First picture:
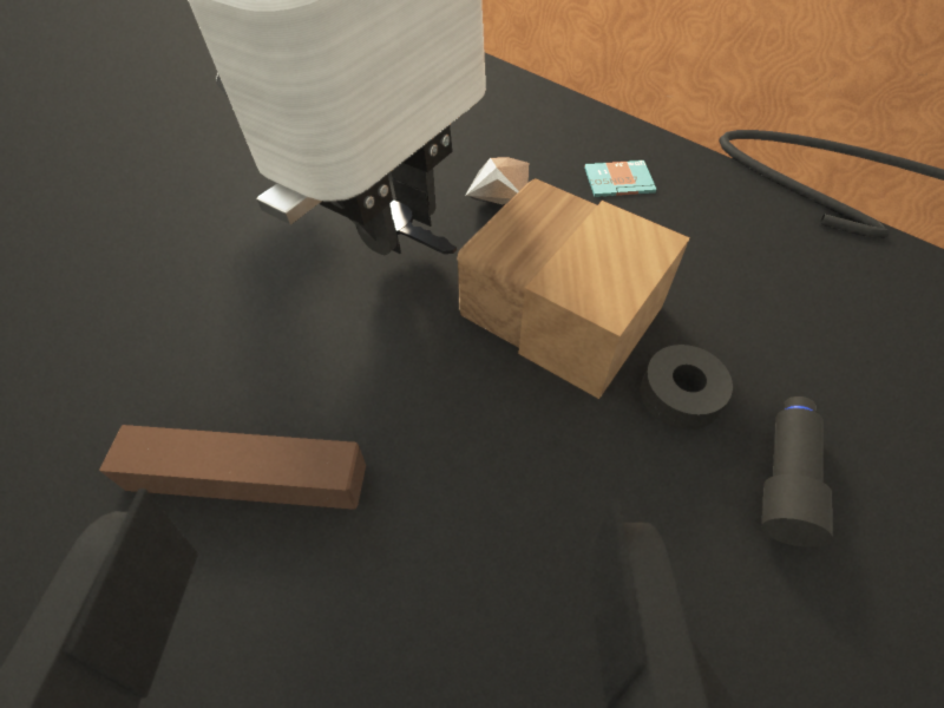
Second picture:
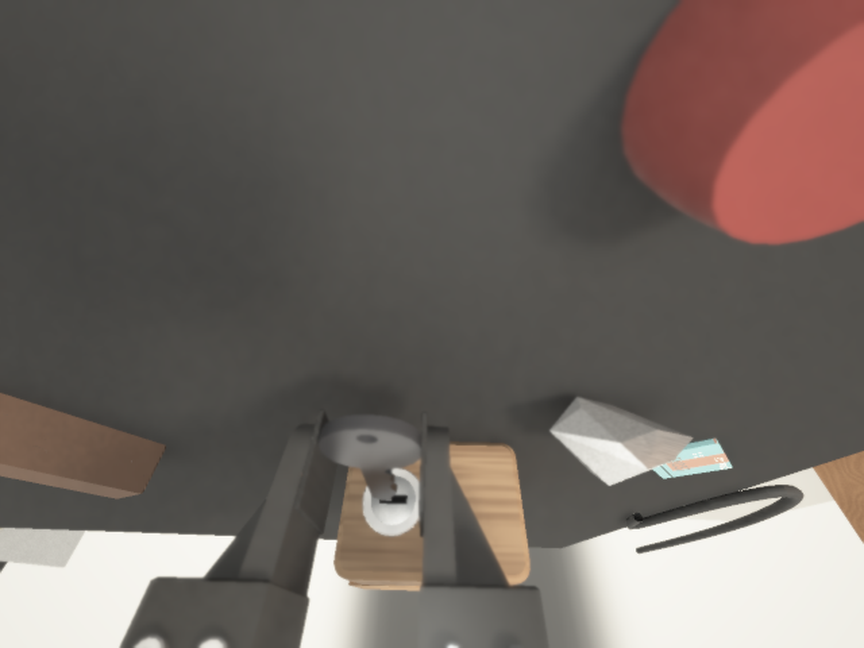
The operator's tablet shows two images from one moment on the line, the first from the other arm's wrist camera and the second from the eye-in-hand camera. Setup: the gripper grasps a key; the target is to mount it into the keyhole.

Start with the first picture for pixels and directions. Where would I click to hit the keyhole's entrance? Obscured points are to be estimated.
(476, 262)

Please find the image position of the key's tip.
(455, 250)

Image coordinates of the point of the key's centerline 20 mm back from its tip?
(418, 232)

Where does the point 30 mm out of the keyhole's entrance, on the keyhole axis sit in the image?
(419, 233)

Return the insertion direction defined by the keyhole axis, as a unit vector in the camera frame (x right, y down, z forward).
[0.81, 0.47, -0.35]

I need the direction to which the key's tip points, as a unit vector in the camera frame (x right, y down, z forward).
[0.81, 0.45, -0.38]

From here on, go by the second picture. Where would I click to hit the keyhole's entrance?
(393, 499)

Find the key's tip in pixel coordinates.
(387, 497)

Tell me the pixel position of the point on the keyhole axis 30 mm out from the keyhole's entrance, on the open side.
(383, 469)

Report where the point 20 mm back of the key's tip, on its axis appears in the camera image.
(380, 472)

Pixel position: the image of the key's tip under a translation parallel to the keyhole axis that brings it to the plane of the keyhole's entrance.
(390, 505)

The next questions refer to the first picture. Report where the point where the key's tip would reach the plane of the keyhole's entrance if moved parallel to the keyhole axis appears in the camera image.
(475, 260)

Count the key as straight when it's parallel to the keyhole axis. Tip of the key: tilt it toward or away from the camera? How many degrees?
Away, 2°

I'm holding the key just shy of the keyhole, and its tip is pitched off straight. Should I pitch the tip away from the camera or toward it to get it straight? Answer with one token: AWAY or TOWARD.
AWAY

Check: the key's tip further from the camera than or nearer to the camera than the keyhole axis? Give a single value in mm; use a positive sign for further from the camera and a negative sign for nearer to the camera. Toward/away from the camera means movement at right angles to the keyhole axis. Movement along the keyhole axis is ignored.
-1.7

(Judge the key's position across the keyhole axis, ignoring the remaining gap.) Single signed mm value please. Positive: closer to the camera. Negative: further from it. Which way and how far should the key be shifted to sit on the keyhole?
-1.7

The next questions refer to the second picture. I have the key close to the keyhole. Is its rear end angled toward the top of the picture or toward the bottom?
Top

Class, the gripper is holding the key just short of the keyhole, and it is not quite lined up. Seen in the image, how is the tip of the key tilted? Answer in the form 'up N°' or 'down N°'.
down 2°

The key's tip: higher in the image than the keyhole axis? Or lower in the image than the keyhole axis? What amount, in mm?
1.6 mm lower

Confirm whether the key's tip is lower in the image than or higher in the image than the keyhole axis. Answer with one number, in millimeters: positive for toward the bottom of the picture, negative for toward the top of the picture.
+1.6
